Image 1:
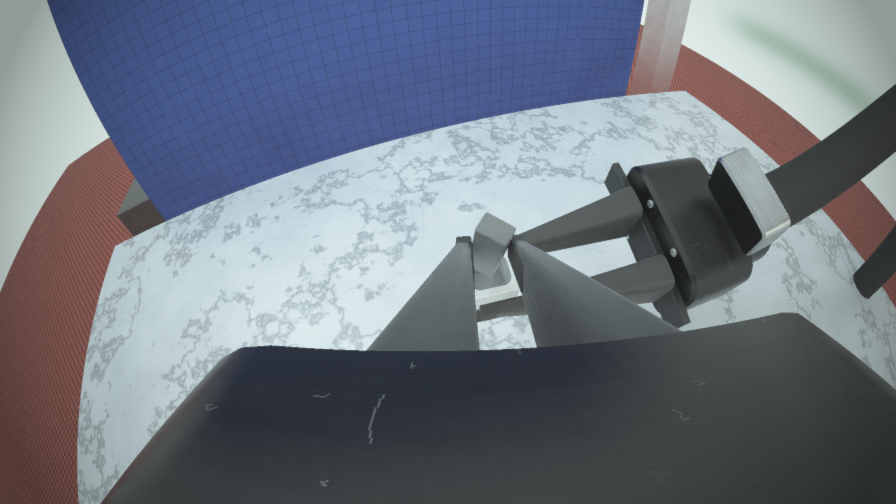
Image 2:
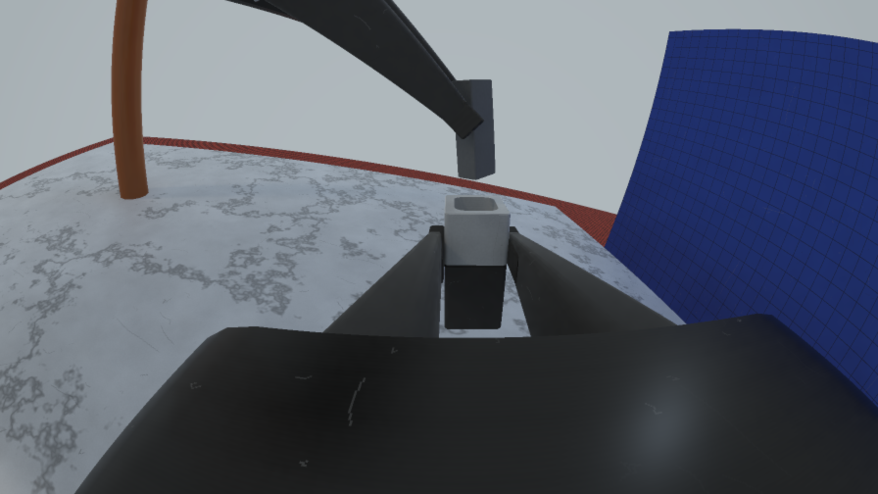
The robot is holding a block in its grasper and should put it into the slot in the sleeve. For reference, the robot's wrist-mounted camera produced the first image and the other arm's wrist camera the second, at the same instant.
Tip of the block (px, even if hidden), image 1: (483, 263)
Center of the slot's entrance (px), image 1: (489, 272)
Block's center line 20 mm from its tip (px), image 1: (489, 248)
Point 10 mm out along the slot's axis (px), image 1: (490, 264)
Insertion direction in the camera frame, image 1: [0.04, 0.44, 0.90]
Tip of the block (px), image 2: (477, 175)
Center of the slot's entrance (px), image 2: (475, 203)
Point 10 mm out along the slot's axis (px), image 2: (475, 180)
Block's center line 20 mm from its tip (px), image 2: (474, 128)
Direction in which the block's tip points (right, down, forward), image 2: [0.07, 0.90, 0.42]
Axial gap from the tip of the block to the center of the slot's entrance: 11.5 mm
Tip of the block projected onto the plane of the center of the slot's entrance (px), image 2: (476, 201)
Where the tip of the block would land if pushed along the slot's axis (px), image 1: (482, 272)
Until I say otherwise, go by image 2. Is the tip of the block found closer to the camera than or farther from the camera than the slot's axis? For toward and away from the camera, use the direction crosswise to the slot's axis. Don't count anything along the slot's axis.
Farther
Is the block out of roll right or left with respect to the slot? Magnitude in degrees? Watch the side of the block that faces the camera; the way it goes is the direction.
42 degrees left
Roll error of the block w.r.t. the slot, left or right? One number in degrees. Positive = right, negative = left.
-42
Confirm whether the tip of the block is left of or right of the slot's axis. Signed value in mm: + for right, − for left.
0.4
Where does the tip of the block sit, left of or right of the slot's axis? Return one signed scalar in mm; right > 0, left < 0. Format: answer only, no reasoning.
0.4
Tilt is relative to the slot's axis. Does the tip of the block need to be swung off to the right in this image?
No.
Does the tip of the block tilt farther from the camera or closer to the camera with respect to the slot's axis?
Farther
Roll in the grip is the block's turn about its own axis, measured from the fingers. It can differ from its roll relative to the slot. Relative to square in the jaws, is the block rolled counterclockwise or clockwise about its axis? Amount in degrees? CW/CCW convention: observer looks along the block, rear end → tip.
32 degrees clockwise
